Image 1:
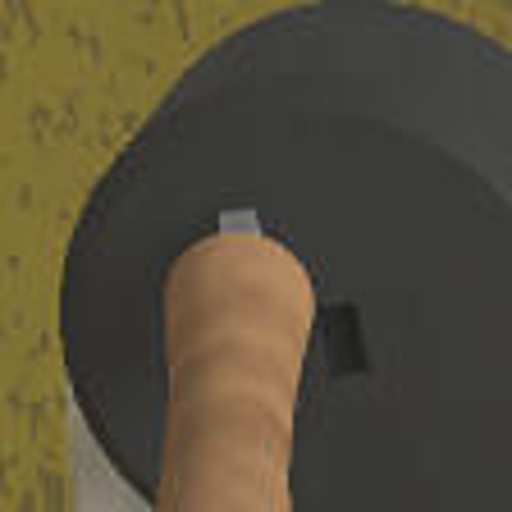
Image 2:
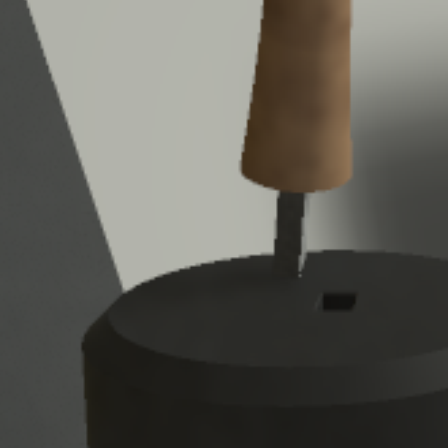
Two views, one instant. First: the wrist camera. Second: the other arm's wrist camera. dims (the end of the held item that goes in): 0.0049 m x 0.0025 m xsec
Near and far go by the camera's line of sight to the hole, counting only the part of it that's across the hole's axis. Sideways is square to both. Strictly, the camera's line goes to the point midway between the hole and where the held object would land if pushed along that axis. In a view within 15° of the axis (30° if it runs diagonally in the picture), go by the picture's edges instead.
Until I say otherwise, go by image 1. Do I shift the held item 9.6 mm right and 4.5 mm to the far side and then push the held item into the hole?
Not yet. Tilt the held item's tail end 10° left and 4° to the near side, pivoting on its tip. Then make that move, and push it straight in.
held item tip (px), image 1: (244, 238)
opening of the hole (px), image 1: (341, 341)
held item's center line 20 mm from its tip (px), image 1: (233, 377)
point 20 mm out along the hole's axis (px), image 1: (298, 452)
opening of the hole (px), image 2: (336, 300)
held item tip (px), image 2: (289, 266)
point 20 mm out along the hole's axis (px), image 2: (331, 76)
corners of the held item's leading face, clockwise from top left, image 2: (280, 255), (305, 257), (298, 279), (272, 276)
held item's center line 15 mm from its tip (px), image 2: (299, 117)
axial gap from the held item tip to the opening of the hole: 0.7 mm
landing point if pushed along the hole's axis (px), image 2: (289, 273)
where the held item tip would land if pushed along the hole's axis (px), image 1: (246, 235)
